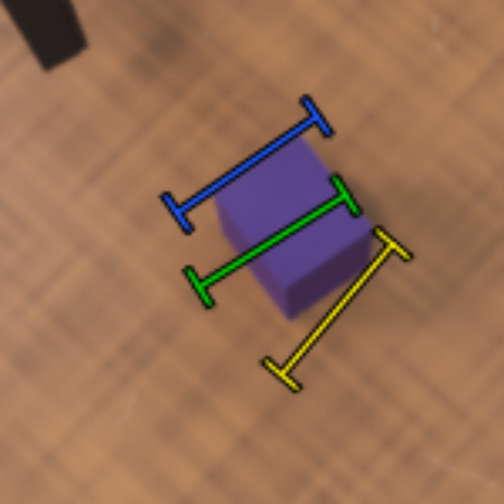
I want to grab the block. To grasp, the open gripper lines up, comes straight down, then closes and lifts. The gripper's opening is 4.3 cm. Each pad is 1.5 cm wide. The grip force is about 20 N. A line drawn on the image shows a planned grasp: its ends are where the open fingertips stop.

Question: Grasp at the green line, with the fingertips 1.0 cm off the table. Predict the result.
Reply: It's held firmly, and lifts cleanly.
